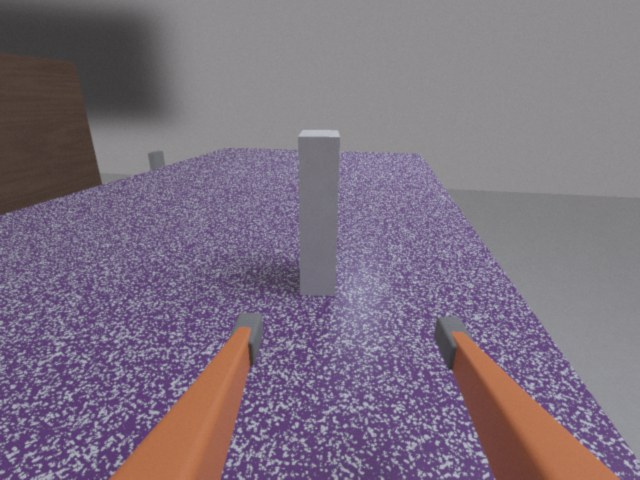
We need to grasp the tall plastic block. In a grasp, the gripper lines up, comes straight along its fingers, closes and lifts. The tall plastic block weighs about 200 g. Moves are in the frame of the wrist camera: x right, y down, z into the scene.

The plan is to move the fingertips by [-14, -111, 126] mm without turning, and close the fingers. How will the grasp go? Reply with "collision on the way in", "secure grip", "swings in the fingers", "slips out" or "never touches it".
secure grip

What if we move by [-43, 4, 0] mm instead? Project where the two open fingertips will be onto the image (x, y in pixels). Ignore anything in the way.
[162, 333] and [332, 337]

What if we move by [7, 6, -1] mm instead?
[278, 338] and [451, 342]

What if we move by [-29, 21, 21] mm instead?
[210, 357] and [360, 360]

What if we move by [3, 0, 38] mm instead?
[280, 306] and [416, 309]
